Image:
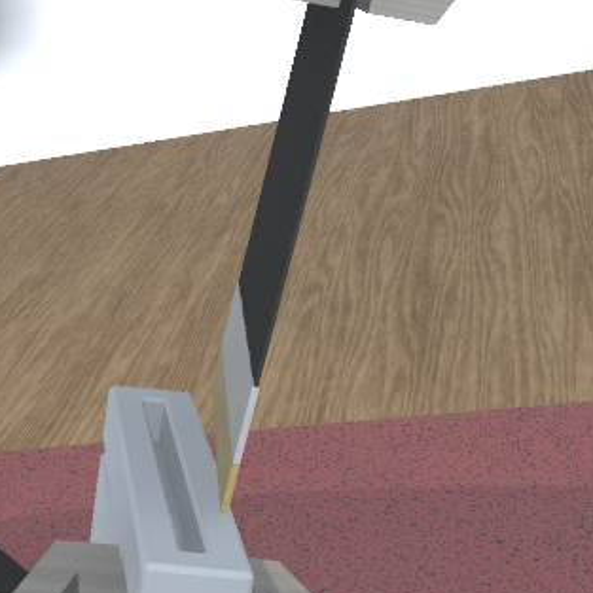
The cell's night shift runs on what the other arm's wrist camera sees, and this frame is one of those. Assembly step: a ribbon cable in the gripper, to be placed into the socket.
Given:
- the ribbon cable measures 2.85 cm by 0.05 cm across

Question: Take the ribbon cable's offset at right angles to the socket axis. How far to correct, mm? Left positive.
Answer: 3.4 mm
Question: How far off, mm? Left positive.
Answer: -3.4 mm
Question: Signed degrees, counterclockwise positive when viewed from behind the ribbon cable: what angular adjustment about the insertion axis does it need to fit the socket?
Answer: +6
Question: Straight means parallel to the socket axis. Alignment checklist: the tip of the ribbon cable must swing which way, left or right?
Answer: right
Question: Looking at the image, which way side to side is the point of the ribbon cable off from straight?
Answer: Left
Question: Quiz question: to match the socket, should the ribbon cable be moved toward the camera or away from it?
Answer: Toward it
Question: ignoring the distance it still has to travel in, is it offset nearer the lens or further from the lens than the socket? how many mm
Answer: further from the lens, 6.0 mm
